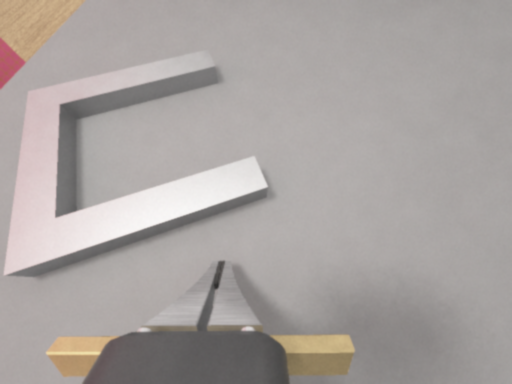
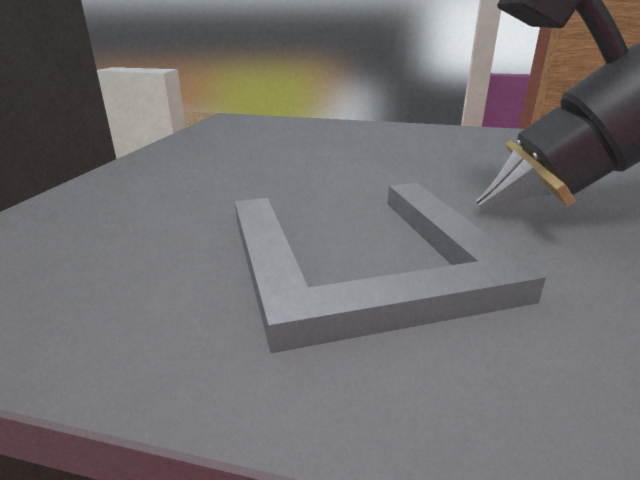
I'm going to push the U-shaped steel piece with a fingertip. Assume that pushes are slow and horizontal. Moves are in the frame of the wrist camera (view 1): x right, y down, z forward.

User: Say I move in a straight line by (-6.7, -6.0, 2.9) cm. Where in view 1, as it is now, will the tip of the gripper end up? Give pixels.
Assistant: (134, 165)

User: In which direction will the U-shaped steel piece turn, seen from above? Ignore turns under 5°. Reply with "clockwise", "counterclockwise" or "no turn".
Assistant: no turn

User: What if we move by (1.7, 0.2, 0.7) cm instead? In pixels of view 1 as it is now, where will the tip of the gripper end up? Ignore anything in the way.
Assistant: (252, 263)

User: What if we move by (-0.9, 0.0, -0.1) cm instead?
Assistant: (206, 264)

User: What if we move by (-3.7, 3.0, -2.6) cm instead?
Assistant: (130, 349)
